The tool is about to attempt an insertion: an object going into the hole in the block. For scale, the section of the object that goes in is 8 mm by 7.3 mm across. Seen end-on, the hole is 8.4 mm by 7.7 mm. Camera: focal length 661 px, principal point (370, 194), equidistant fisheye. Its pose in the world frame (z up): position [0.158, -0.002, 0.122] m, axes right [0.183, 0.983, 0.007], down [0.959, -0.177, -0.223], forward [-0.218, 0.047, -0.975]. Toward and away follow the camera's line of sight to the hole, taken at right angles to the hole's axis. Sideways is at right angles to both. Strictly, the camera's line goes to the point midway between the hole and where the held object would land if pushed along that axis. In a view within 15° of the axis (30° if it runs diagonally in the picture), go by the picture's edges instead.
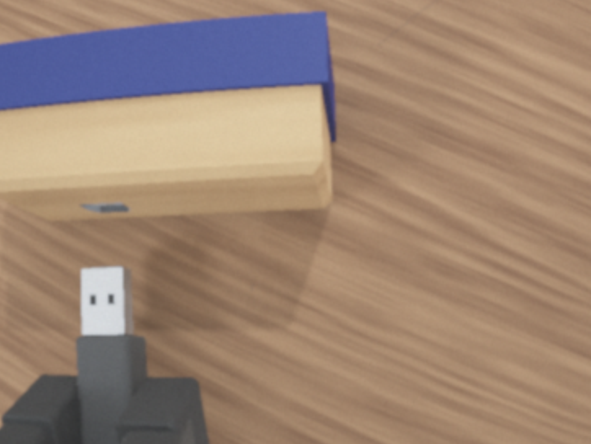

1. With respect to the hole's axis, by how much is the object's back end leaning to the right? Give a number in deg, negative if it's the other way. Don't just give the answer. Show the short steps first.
Tip at (109, 269)
30 mm back along its center line: (117, 437)
If it were straight, that would be at (113, 437)
The difference has a component of 3.6 px to the right
At about 5.55 px/mm, that's 3.6 / 5.55 = 0.6 mm
Its back end leans asin(0.6 / 30) = 1° that way, so its tip points to the left
Answer: 1

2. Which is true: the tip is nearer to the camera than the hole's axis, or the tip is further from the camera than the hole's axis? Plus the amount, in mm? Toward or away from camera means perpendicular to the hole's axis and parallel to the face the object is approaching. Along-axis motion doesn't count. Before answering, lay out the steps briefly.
Tip at (109, 269), hole at (107, 208)
Gap along the axis ≈ 10.9 mm
Pushed straight in, it lands at (110, 209)
Its miss has a component of 1.6 px further from the camera
Scale that way ≈ 1.13 px/mm
Offset = 1.6 / 1.13 = 1.4 mm
Answer: Further, 1.4 mm

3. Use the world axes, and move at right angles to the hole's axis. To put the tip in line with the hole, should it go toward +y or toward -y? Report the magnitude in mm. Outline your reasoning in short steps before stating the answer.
Move to the right ≈ -0.7 mm, along [0.12, 0.92, -0.38]
Move further from the camera ≈ -1.4 mm, along [-0.05, -0.37, -0.93]
y: -0.7 × 0.92 + -1.4 × -0.37 = -0.1 mm
Answer: -y, 0.1 mm

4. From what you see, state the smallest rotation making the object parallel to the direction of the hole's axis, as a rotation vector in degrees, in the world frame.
[0, 0, -1]

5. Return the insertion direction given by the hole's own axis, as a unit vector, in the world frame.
[-0.99, 0.13, 0.00]

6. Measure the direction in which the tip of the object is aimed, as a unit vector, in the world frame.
[-0.99, 0.11, 0.00]

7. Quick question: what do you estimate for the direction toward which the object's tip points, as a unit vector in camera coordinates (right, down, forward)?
[-0.08, -0.97, 0.22]

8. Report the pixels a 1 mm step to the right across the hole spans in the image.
5.4
